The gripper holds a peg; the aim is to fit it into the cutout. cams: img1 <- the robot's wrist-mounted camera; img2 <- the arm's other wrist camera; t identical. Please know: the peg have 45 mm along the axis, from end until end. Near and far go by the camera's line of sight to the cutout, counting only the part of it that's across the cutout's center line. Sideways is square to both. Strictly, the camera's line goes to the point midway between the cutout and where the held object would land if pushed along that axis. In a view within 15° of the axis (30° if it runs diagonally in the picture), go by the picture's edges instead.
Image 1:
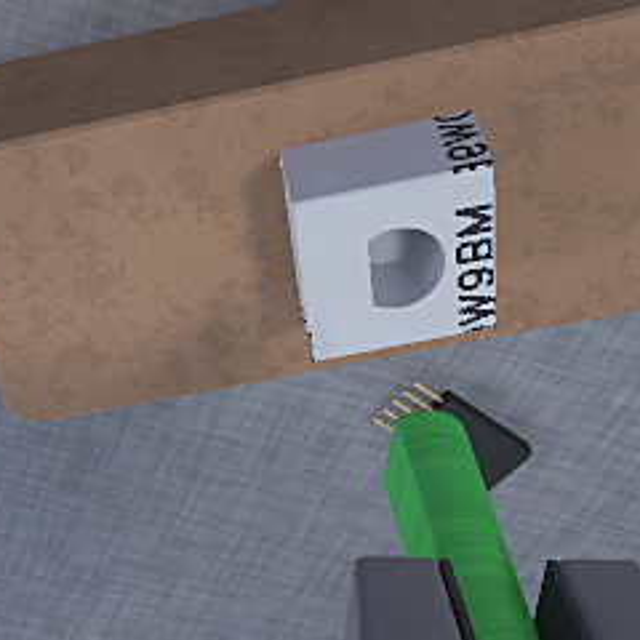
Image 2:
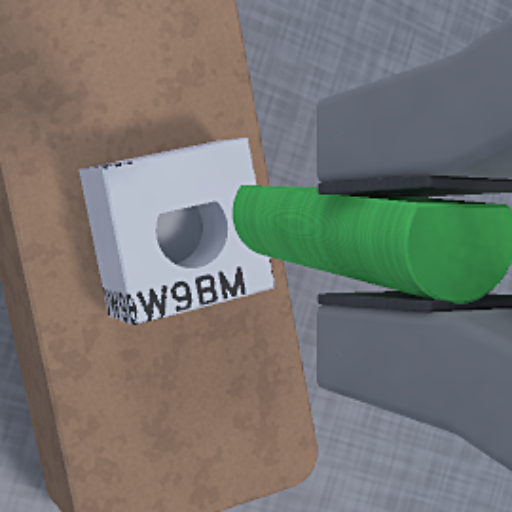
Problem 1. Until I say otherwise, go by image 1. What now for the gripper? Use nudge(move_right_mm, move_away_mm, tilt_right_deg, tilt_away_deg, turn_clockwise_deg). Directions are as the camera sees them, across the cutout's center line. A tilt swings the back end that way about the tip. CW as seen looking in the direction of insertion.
nudge(4.2, -0.8, -1, -4, -13)
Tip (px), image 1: (416, 446)
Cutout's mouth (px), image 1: (398, 268)
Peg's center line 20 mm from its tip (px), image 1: (454, 565)
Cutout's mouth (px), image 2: (192, 229)
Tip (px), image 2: (273, 211)
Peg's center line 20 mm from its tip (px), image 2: (341, 222)
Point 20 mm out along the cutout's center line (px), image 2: (241, 233)
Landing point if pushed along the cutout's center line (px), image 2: (180, 208)
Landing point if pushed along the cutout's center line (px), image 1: (370, 283)

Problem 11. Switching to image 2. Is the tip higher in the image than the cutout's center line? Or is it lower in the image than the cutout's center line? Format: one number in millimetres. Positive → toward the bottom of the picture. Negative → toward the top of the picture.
-3.5
